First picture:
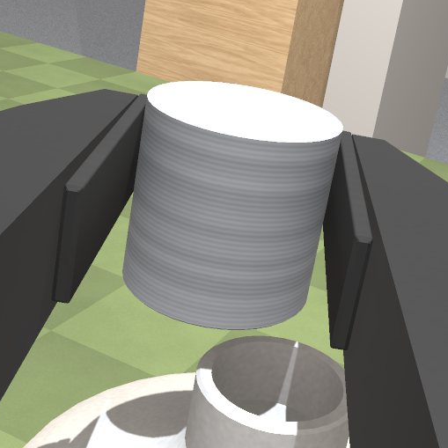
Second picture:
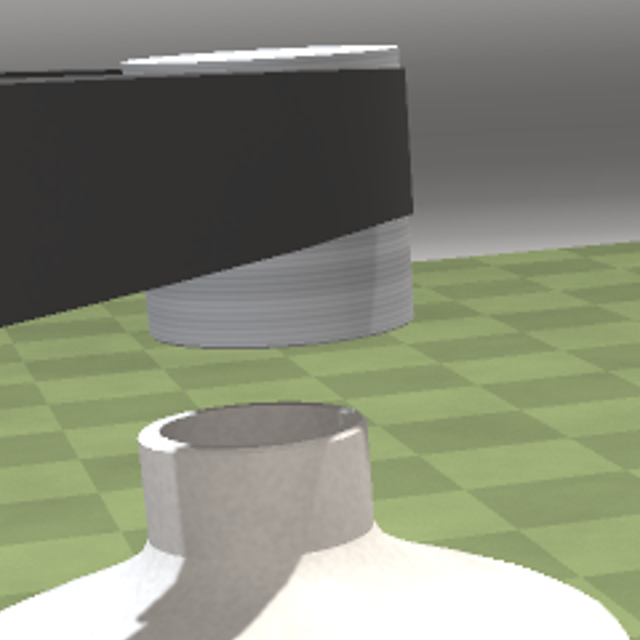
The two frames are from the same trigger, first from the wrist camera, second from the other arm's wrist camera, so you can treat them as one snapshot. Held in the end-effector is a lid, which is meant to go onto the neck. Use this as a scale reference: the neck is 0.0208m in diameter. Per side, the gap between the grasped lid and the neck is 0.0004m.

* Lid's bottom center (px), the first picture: (216, 281)
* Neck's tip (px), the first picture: (277, 378)
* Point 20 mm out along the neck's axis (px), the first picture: (307, 235)
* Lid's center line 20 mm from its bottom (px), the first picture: (240, 144)
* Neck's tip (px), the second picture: (252, 424)
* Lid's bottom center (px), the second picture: (282, 326)
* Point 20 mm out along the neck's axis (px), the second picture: (232, 197)
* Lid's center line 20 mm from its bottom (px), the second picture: (264, 109)
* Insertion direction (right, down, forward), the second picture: [0.05, 0.93, 0.35]
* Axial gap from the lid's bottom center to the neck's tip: 6 mm
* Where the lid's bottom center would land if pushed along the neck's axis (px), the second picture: (287, 391)
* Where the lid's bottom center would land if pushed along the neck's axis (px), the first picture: (208, 321)
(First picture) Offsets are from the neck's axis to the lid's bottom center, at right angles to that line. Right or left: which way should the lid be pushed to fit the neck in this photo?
It should be pushed to the right.
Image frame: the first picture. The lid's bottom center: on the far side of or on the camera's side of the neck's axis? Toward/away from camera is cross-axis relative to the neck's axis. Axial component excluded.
Far side
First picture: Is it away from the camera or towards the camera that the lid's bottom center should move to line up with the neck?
Towards
